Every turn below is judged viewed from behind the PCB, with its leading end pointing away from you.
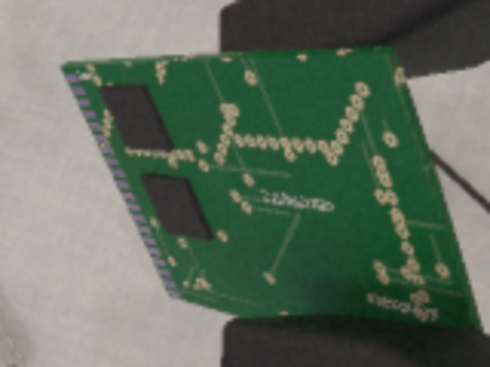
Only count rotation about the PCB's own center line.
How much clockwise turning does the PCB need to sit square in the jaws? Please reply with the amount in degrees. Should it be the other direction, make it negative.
32
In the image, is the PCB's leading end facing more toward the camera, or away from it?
away
